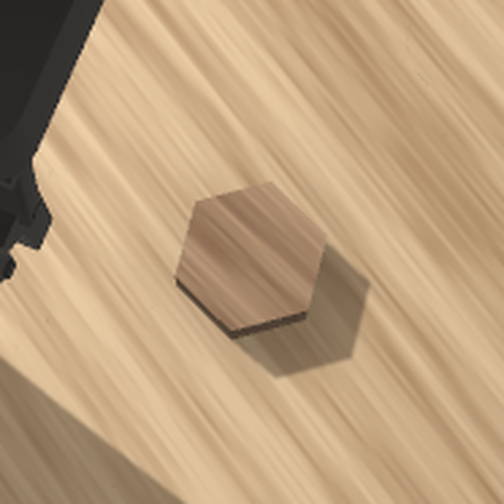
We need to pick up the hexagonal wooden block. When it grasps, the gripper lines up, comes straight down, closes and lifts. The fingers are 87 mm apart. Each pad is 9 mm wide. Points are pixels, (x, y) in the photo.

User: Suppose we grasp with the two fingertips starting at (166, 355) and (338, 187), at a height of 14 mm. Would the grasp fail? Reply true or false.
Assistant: false
